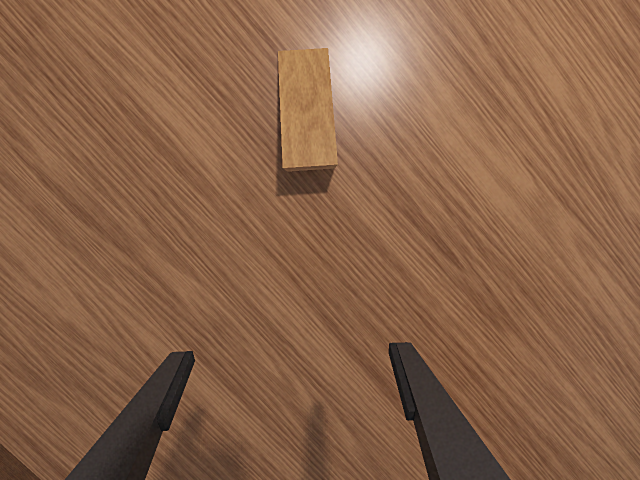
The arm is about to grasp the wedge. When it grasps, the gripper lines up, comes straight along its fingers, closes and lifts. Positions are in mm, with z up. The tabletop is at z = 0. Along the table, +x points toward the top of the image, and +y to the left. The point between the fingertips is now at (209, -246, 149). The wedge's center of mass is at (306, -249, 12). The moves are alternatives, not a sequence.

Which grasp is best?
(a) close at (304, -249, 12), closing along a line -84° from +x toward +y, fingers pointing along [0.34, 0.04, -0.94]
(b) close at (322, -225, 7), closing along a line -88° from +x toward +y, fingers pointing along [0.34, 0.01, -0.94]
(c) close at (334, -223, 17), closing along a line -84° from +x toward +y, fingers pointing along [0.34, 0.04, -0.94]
(a)

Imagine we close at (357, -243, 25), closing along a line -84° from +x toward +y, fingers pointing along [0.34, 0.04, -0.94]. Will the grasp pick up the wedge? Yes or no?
No

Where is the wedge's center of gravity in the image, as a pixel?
(307, 125)

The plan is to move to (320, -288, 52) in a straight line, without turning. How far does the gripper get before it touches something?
All the way

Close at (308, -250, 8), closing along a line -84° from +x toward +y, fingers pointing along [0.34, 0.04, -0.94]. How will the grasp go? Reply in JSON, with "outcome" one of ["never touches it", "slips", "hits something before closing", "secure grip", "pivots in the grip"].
{"outcome": "secure grip"}

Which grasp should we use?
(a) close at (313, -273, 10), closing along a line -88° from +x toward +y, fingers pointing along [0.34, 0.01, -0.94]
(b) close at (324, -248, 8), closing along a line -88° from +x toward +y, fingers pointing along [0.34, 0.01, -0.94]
(b)
